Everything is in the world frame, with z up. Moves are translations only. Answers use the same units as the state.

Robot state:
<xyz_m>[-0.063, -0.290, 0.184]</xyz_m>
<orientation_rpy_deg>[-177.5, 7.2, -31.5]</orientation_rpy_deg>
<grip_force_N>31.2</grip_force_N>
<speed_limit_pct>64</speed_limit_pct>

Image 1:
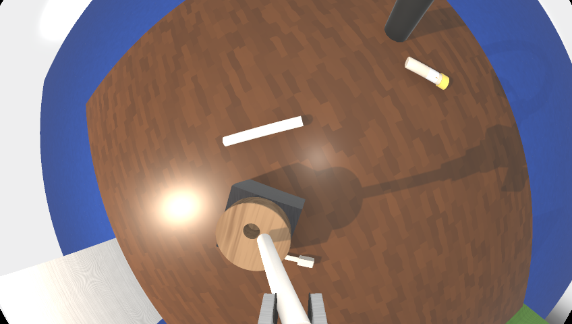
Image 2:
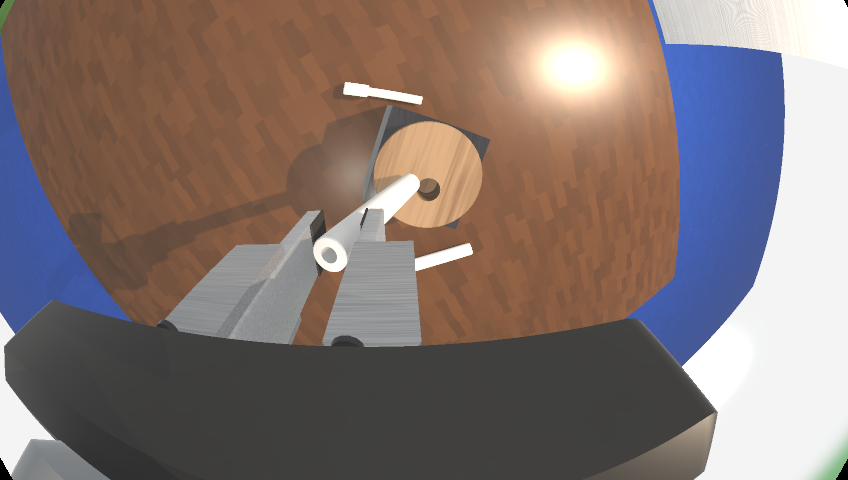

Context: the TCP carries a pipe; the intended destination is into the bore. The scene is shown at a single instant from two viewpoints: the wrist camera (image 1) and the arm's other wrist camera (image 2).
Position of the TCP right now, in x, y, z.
[-0.063, -0.290, 0.184]

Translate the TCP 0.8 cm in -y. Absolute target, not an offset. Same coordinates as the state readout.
[-0.063, -0.298, 0.184]
